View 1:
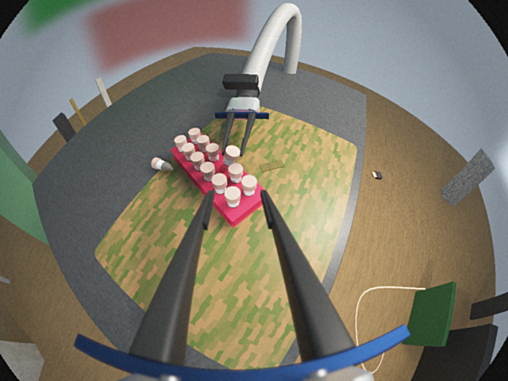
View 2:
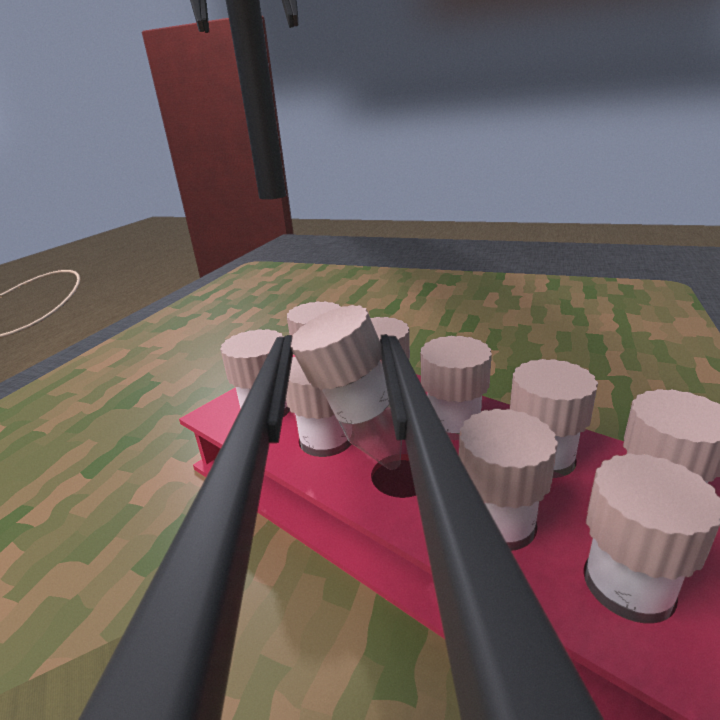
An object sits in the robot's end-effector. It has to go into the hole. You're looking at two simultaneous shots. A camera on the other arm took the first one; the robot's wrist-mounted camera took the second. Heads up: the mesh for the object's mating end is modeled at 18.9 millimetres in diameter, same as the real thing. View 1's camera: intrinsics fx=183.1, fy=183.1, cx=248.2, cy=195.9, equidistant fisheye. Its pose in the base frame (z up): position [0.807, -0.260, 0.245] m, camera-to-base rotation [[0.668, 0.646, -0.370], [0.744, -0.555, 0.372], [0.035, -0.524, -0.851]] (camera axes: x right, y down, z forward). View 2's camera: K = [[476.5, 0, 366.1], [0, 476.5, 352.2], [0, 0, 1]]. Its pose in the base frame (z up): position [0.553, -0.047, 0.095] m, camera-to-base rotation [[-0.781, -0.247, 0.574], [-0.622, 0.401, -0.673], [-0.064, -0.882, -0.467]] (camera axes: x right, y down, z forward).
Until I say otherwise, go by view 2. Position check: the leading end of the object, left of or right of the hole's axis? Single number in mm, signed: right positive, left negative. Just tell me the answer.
-3
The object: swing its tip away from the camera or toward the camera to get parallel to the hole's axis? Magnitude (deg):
toward, 1°
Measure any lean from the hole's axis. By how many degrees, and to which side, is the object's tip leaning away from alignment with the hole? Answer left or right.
18 degrees, right
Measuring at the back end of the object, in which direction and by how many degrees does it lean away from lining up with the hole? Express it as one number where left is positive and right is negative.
+18°
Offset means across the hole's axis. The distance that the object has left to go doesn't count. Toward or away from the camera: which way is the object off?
Away from the camera
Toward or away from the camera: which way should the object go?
Toward the camera
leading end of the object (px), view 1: (225, 170)
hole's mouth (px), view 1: (224, 168)
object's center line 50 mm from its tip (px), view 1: (232, 152)
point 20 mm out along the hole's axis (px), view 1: (223, 161)
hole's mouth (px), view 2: (402, 474)
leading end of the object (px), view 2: (393, 464)
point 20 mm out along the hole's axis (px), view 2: (400, 424)
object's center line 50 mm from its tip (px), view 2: (333, 337)
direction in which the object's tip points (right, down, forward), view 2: [0.37, 0.82, 0.44]
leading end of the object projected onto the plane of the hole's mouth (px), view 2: (393, 466)
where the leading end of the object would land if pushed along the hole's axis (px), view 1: (225, 170)
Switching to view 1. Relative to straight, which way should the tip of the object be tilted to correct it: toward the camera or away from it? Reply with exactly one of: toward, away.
toward
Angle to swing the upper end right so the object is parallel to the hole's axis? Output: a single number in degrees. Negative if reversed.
-17
